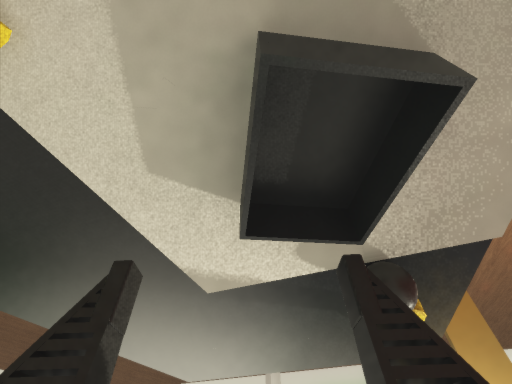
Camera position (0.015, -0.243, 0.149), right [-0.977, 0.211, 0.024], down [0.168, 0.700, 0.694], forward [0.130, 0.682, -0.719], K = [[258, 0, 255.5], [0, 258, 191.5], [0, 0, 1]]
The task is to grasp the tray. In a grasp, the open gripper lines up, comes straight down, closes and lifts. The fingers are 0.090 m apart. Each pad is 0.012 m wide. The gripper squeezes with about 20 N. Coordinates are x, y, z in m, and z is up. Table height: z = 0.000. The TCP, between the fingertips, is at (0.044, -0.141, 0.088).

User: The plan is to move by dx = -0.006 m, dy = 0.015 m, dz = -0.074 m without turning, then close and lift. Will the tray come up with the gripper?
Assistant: Yes

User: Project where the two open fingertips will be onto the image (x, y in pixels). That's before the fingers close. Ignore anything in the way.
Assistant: (190, 180) and (320, 177)

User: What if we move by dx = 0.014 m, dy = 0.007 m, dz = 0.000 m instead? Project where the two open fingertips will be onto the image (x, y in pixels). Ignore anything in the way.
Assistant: (120, 279) and (309, 274)

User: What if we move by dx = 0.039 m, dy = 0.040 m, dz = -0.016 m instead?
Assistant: (121, 285) and (267, 281)
